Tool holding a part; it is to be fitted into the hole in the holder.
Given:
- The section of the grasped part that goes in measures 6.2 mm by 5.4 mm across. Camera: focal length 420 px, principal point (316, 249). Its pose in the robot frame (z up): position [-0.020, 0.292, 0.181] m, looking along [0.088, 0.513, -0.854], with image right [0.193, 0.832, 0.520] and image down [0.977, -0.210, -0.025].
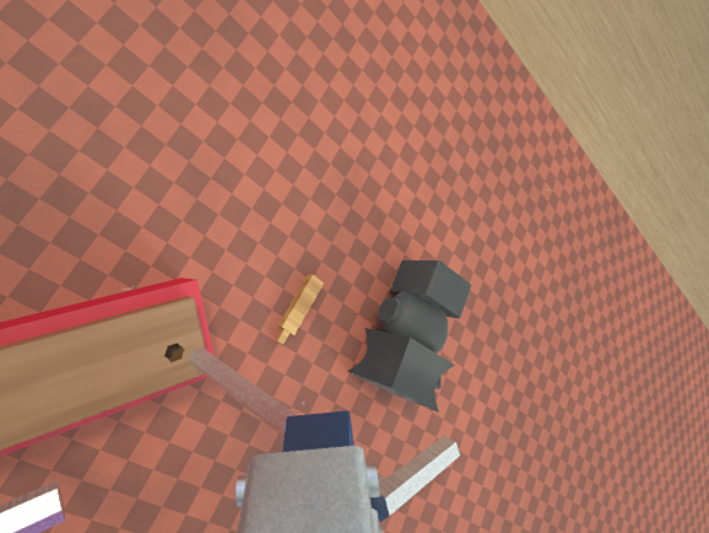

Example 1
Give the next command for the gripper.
Tilt the part's rear end 15° left and 13° up in the image, pivoting on its tip. Twist it 11° counterclockwise, as seen from its rear end. Shift the part 4.1 mm left and 0.8 mm down in the image. Then push it straight in.

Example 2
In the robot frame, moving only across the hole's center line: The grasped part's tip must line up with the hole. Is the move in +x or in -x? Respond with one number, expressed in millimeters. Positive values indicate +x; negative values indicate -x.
-0.2

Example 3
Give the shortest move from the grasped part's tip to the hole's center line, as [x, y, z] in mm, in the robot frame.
[-0.2, -4.2, 0.0]

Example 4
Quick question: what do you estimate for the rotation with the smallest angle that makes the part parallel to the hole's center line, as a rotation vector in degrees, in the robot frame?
[11, -16, 0]
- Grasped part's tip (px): (196, 355)
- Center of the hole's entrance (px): (174, 352)
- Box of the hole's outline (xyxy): [165, 343, 183, 362]
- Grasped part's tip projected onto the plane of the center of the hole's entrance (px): (187, 349)
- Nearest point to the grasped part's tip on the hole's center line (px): (183, 359)
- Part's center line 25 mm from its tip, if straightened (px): (221, 373)
